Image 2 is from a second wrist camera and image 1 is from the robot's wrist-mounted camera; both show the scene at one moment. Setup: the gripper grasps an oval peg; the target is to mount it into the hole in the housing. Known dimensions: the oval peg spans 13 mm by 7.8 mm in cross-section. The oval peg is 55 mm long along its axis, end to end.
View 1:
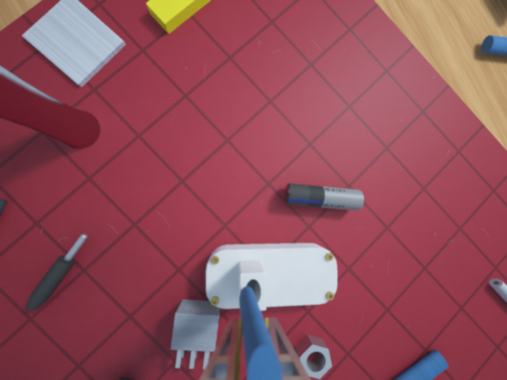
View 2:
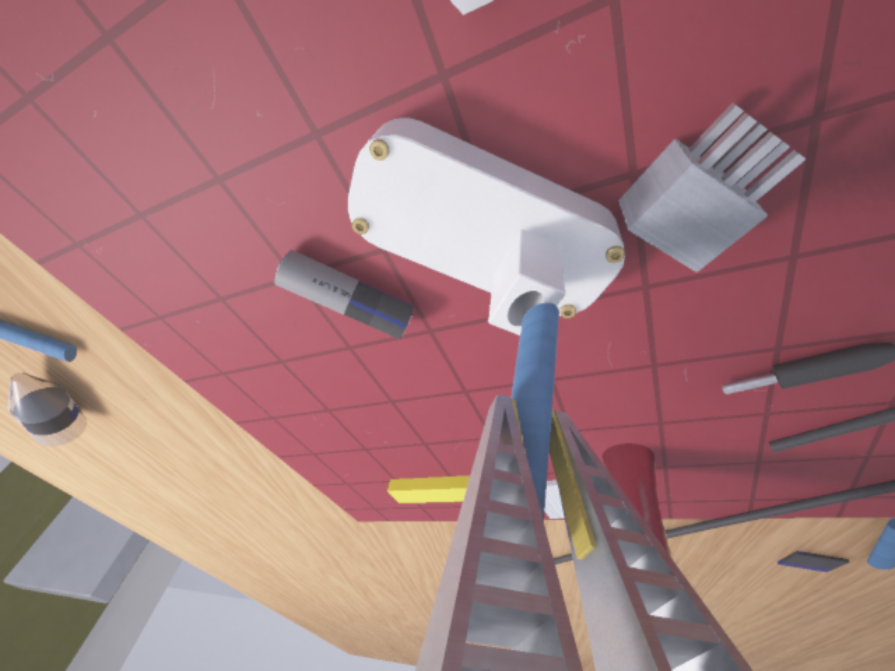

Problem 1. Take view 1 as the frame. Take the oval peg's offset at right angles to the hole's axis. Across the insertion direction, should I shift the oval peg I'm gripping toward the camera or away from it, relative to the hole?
I should shift it toward the camera.
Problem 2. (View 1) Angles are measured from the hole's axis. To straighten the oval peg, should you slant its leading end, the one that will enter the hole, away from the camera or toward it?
toward
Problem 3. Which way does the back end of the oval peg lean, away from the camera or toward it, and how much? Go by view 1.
Toward the camera, 9 degrees.
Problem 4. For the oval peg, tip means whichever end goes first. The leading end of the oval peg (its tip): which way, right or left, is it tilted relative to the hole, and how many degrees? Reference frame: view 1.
Left, 2°
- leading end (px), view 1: [247, 300]
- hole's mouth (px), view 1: [253, 292]
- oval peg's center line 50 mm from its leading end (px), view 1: [261, 364]
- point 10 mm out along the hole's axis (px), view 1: [255, 302]
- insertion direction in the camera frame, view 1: [-0.09, 0.04, 1.00]
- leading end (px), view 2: [540, 318]
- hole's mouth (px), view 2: [525, 309]
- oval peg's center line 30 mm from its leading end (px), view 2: [528, 426]
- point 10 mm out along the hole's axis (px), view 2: [524, 335]
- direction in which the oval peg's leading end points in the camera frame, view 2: [0.22, -0.78, 0.58]
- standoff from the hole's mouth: 0.0038 m
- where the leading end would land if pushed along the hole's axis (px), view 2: [539, 308]
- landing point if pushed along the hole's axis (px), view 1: [246, 296]
